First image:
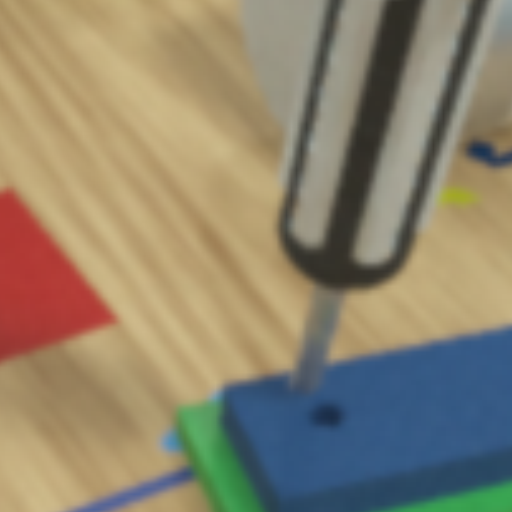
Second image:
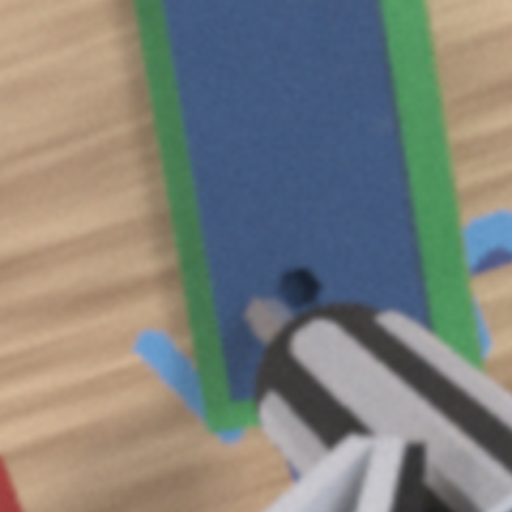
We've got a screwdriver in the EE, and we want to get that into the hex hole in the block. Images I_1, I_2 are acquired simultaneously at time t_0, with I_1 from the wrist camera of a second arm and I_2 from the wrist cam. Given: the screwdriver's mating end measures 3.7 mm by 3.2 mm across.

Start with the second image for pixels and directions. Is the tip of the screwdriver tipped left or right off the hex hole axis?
Left

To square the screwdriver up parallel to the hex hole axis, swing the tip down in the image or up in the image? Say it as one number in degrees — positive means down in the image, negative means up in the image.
1

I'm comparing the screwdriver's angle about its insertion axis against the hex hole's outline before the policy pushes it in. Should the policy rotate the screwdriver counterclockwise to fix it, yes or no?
Yes.

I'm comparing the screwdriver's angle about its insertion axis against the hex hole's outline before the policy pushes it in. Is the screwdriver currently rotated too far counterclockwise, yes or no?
No.

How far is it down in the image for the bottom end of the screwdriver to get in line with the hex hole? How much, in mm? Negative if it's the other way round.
-2.0

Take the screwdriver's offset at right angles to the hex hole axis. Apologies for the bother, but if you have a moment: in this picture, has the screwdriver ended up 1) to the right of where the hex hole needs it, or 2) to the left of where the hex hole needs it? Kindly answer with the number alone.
2

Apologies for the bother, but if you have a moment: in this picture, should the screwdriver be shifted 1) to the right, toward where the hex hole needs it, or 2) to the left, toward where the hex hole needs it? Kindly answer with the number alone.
1
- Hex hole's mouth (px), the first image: [326, 413]
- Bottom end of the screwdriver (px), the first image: [305, 382]
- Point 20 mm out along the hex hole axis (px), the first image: [340, 283]
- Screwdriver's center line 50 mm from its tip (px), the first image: [369, 145]
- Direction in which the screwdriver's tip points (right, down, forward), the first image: [-0.12, 0.48, 0.87]
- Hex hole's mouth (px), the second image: [298, 288]
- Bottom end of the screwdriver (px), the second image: [262, 313]
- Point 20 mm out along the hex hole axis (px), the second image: [268, 326]
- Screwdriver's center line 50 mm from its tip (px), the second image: [386, 430]
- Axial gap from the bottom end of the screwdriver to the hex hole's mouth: 2.4 mm
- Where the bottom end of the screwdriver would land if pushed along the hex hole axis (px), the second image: [266, 309]
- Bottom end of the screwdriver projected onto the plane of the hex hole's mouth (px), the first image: [303, 397]
